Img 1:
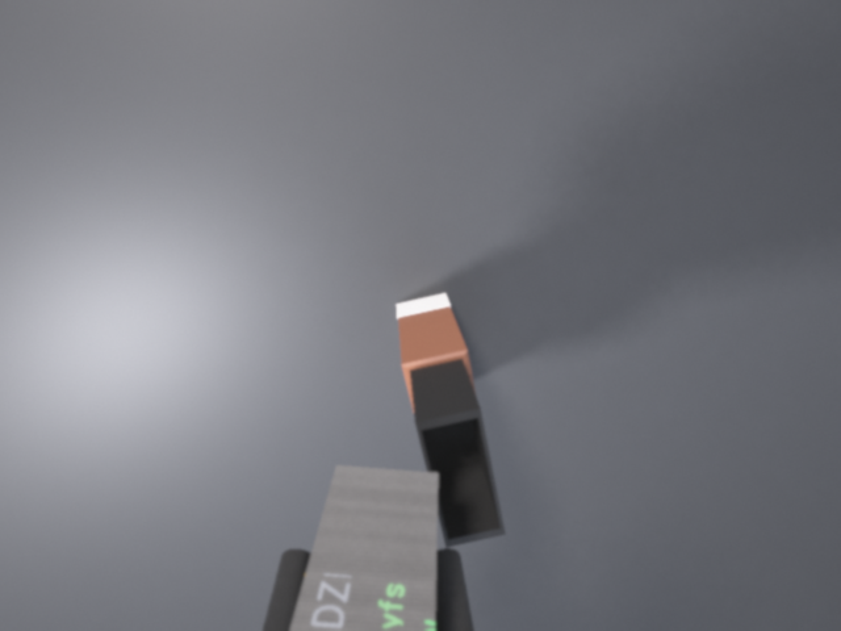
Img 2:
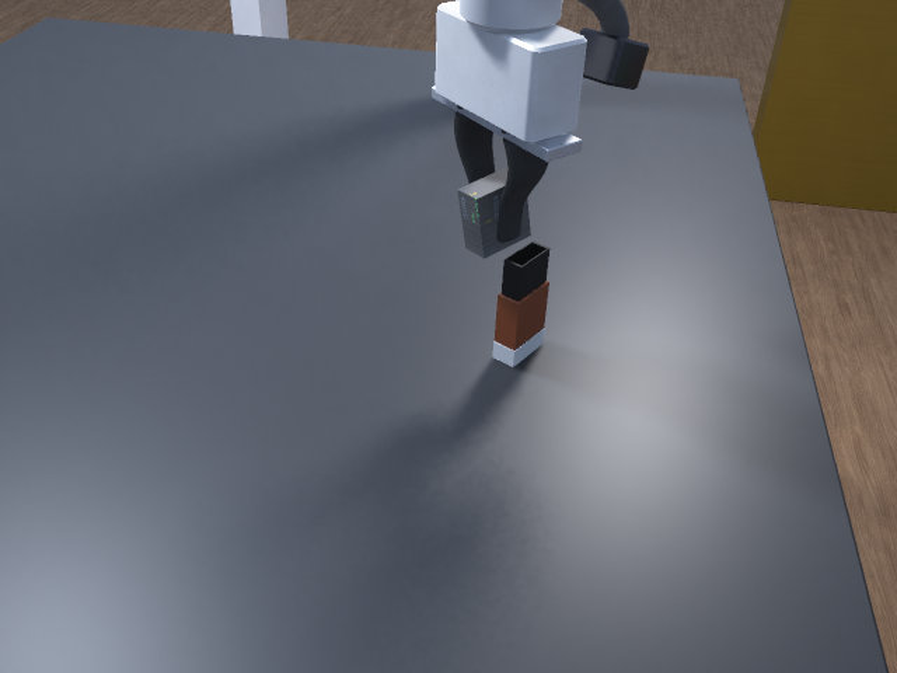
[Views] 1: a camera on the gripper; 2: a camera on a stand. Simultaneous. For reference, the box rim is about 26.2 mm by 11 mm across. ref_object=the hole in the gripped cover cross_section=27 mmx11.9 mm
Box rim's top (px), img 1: [462, 481]
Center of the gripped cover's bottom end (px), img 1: [384, 538]
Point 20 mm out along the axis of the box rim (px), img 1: [483, 573]
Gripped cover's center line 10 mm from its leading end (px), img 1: [377, 593]
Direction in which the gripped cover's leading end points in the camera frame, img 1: [0.05, -0.43, 0.90]
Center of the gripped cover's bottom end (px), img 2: [498, 242]
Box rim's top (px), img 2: [527, 253]
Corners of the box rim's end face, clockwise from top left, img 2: [503, 259], [532, 240], [550, 247], [521, 267]
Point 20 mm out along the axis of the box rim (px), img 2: [530, 219]
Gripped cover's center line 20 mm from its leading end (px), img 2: [494, 208]
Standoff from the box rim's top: 0.34 cm
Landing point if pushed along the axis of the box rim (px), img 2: [498, 247]
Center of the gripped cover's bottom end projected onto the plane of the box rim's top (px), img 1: [384, 524]
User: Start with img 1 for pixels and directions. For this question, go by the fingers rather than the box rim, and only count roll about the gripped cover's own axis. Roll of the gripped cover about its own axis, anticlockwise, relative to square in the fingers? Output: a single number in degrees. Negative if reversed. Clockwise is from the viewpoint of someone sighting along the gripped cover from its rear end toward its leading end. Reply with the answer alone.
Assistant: 0.4
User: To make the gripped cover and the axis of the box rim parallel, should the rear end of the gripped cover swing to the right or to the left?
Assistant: Right
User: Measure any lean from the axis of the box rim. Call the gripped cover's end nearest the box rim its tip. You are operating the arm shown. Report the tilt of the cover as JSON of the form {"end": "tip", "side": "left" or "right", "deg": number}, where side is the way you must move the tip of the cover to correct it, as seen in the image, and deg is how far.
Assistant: {"end": "tip", "side": "left", "deg": 6.9}
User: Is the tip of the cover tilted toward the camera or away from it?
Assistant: toward
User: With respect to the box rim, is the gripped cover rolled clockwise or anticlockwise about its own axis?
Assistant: Clockwise
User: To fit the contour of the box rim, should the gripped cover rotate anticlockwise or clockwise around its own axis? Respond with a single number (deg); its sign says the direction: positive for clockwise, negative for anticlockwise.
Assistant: -15.4
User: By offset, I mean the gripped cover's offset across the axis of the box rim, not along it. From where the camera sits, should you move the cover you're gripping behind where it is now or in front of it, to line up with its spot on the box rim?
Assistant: In front
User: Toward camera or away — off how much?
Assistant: 7.1 mm away from the camera.
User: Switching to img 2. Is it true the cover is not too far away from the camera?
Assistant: No
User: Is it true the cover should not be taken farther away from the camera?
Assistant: Yes
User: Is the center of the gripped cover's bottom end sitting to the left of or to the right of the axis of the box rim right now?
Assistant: Left
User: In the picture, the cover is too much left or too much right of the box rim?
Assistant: Too much left
